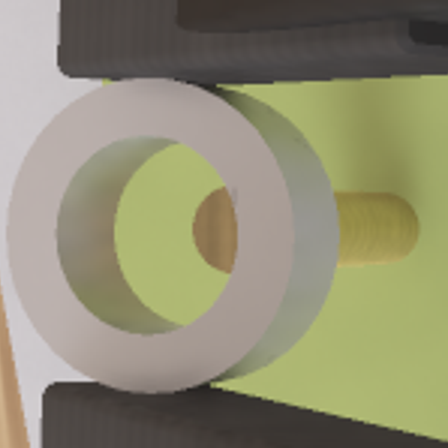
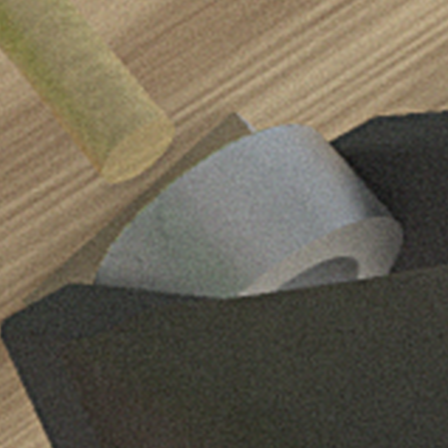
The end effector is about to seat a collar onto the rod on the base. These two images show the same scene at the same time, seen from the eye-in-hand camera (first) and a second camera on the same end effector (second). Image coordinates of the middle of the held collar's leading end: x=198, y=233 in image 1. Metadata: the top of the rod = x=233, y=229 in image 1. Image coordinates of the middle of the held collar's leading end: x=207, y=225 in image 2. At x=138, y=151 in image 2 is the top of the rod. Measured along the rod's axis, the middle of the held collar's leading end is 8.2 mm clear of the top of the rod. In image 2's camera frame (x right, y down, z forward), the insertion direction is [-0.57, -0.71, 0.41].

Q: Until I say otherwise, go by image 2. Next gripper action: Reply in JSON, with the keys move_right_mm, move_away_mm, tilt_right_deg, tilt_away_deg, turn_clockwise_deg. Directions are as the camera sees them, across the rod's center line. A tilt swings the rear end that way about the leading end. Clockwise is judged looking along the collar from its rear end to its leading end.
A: {"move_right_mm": -0.5, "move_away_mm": 0.5, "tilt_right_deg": 0, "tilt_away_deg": 0, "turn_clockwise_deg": 0}
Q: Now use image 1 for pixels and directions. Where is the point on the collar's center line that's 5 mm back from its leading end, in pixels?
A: x=170, y=234
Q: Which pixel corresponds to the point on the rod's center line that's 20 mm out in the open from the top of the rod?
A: x=118, y=230
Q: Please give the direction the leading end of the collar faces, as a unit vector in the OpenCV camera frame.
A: [0.46, 0.05, 0.89]
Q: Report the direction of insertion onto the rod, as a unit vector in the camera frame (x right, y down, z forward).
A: [0.46, 0.05, 0.89]
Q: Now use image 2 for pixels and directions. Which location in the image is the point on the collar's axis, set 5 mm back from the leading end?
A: x=248, y=276
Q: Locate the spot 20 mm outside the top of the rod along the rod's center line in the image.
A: x=303, y=355
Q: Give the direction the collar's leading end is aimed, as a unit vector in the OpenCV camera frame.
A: [-0.57, -0.71, 0.41]
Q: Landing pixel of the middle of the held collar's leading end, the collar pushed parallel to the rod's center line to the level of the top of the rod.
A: x=141, y=145
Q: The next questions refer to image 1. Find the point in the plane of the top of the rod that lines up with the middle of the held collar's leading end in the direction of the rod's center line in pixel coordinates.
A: x=241, y=233
